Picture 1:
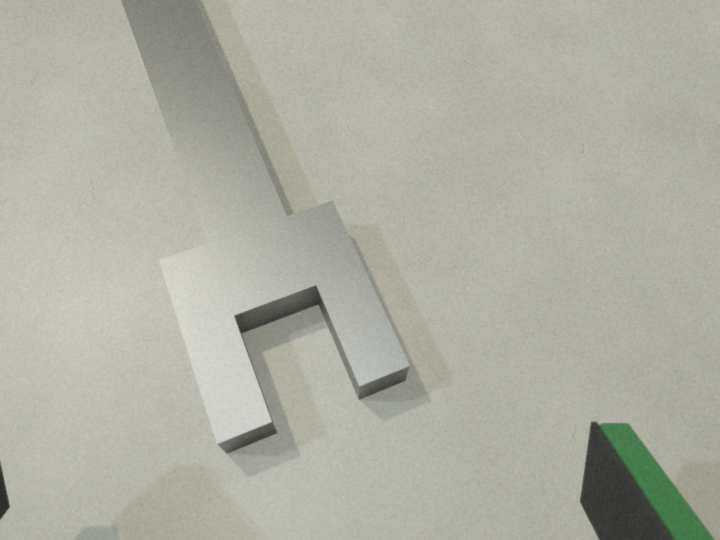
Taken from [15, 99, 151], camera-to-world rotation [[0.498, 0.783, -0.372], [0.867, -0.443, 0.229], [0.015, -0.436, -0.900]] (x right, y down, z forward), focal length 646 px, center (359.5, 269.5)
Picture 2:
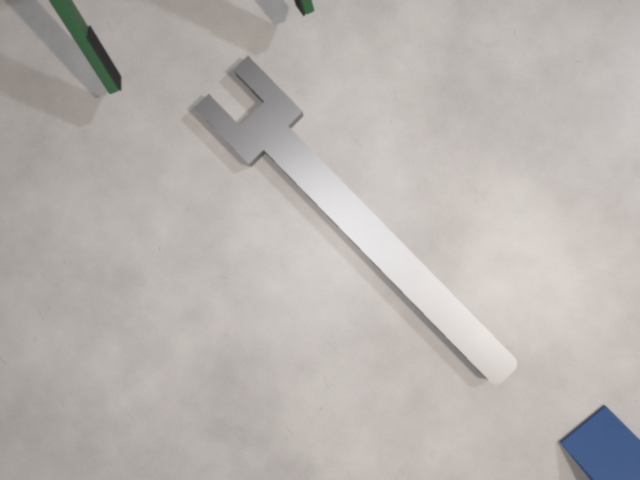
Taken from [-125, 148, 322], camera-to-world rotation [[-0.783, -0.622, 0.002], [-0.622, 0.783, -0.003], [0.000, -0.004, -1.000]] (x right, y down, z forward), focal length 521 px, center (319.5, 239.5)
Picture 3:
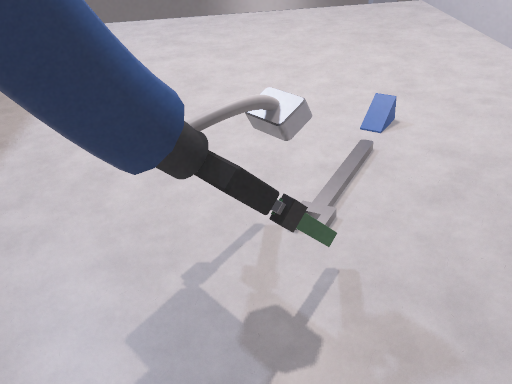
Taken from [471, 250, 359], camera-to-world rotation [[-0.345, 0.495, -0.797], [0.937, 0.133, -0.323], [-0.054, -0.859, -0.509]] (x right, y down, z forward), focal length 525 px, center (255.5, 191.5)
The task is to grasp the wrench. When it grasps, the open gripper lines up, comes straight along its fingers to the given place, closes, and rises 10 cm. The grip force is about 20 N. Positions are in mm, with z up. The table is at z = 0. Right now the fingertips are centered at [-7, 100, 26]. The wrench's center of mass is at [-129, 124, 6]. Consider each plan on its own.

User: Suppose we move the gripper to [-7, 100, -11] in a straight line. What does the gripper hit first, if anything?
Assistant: The table

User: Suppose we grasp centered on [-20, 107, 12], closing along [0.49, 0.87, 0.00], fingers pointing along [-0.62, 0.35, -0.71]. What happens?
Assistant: It slips out of the fingers as they lift.
